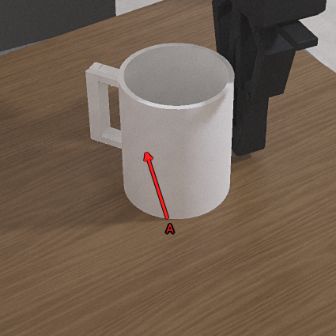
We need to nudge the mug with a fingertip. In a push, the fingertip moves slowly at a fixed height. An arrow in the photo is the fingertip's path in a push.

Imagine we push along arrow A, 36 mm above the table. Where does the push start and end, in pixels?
From (167, 217) to (146, 153)

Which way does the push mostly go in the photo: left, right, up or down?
up

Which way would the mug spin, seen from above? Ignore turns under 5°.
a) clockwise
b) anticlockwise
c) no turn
a
